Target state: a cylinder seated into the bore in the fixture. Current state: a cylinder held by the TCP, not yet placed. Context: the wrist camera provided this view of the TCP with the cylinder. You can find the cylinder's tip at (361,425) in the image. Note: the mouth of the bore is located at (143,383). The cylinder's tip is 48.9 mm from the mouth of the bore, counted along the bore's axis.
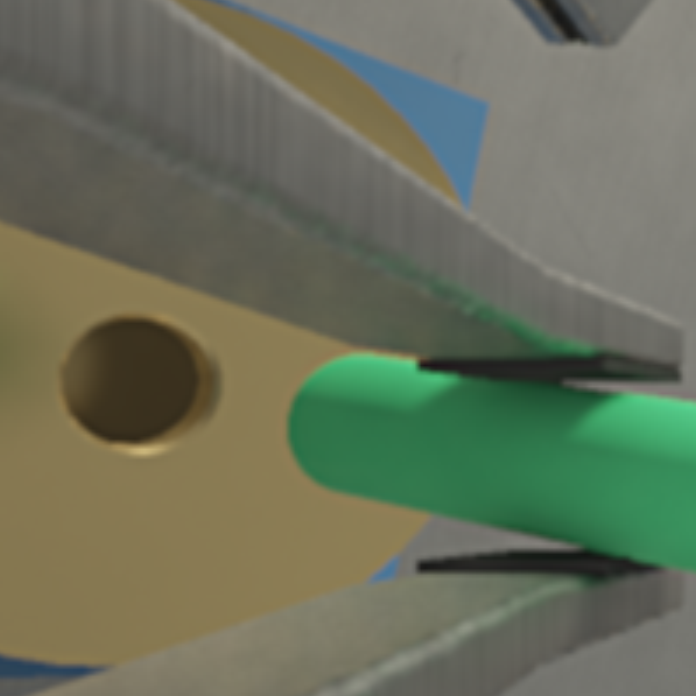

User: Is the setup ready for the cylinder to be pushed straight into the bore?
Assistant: Yes. It's lined up and straight, so guide it straight in.
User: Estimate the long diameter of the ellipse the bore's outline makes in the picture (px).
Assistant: 153 px
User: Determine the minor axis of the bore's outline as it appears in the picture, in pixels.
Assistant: 130 px
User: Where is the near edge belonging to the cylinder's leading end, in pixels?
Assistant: (288,411)
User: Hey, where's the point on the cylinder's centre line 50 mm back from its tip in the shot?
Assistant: (650,479)
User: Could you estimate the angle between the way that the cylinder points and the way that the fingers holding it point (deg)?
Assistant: 65°
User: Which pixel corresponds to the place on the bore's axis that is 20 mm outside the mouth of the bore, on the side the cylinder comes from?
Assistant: (226,399)
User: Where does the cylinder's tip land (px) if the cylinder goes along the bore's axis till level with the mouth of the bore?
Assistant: (143,384)
